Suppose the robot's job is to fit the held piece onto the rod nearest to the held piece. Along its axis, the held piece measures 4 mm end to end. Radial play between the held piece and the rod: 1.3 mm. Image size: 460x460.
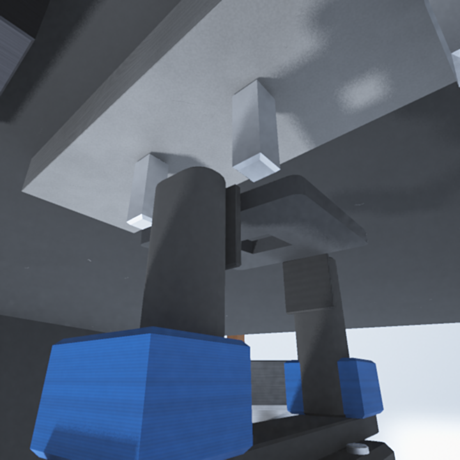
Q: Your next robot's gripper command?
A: Swing the held piece's tail end 6 degrees to the near side, pivoting on its leading end. Twist it 3 degrees counterclockwise, as seen from its tail end. Move the held piece 3.8 mm to the far side. Then push it straight on.
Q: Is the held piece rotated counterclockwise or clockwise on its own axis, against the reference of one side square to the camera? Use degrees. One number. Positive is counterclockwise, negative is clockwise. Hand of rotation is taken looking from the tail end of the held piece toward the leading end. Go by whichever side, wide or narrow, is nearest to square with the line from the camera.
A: 31
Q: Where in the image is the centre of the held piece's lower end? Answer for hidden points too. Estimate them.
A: (258, 230)
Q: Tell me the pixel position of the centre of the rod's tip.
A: (256, 171)
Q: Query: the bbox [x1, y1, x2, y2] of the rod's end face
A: [237, 159, 275, 182]
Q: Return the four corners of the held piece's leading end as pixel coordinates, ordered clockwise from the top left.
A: (137, 230), (298, 171), (367, 231), (239, 259)
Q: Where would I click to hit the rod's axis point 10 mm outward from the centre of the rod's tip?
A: (257, 196)
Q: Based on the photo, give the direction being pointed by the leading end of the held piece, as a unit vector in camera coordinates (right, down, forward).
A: [-0.04, -0.95, 0.31]
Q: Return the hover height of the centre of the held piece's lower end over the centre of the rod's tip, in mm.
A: 24.0 mm
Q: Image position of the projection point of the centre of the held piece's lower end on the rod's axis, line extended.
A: (259, 236)
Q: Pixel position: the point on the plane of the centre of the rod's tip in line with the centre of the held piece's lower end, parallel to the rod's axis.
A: (255, 164)
